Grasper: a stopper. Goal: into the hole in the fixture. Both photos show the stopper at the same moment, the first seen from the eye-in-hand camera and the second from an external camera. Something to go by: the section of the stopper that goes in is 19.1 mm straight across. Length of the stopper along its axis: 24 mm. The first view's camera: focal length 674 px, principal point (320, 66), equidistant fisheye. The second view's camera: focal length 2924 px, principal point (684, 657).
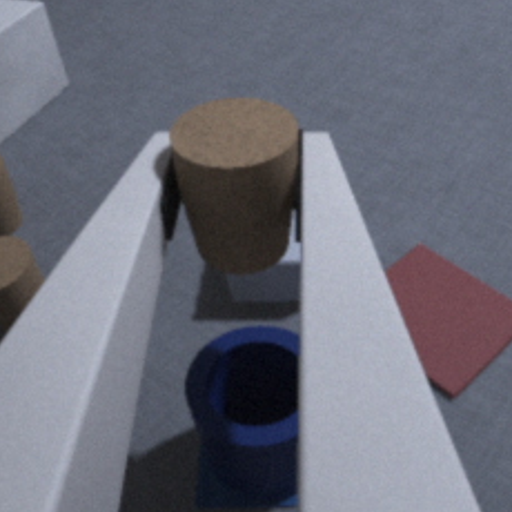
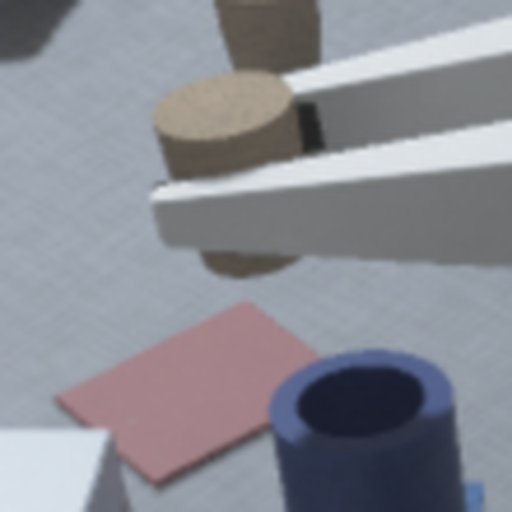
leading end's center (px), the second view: (257, 249)
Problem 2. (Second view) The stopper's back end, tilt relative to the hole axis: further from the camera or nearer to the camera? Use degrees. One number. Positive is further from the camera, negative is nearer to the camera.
2
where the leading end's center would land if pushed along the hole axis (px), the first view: (257, 333)
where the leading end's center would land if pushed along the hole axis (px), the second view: (282, 405)
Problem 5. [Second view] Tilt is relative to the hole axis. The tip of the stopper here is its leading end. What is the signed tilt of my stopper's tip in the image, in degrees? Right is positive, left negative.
4°
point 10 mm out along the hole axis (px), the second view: (352, 345)
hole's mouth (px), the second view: (360, 400)
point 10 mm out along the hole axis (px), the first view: (251, 354)
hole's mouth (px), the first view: (257, 382)
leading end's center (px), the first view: (243, 242)
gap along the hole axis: 27.4 mm
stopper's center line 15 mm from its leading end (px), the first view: (236, 174)
